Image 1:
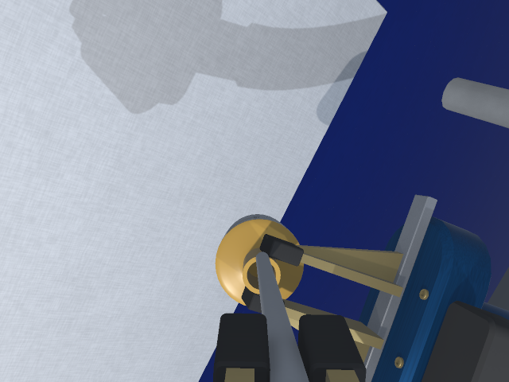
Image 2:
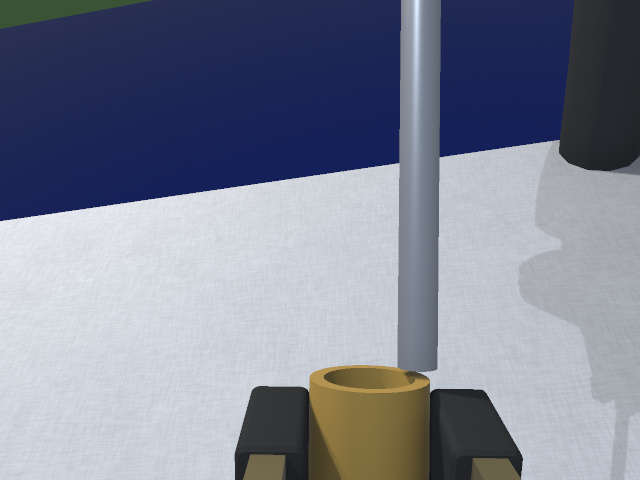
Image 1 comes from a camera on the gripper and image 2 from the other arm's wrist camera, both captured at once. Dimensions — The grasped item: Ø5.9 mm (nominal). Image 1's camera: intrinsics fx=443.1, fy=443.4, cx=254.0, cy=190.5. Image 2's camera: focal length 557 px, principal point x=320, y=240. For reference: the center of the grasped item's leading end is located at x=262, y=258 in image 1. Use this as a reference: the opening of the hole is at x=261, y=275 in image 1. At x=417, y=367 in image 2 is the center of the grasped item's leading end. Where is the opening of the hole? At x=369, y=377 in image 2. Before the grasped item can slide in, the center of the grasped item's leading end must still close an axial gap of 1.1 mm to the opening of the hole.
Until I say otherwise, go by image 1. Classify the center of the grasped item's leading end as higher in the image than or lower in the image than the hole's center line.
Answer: higher
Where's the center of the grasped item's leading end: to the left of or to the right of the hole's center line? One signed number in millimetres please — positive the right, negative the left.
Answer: 0.4
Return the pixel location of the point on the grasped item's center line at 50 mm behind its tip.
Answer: x=266, y=279
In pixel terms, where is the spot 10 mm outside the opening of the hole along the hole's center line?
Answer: x=262, y=279
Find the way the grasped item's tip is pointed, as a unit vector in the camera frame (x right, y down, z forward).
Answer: [-0.01, 0.01, 1.00]
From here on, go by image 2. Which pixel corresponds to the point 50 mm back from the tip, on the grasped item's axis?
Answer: x=420, y=34
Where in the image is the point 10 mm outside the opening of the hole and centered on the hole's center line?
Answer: x=369, y=308
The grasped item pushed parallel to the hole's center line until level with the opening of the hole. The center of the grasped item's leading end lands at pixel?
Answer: x=417, y=374
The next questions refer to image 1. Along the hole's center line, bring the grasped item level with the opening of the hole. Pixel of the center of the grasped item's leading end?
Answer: x=262, y=258
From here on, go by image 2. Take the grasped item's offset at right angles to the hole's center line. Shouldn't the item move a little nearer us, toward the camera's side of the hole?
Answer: Yes
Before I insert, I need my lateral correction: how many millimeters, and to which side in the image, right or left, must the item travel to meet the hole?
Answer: 7.0 mm, left
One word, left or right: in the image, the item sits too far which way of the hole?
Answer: right
